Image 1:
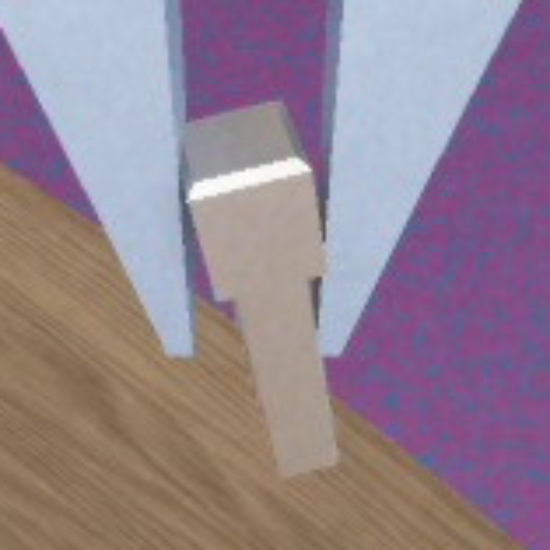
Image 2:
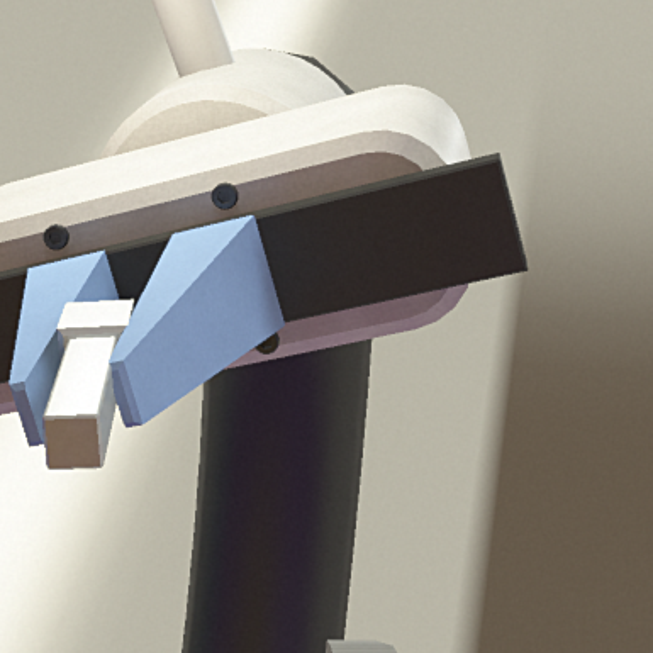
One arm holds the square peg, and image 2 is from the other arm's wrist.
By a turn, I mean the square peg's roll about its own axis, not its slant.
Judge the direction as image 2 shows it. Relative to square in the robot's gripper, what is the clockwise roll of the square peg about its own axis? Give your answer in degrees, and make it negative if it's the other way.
12
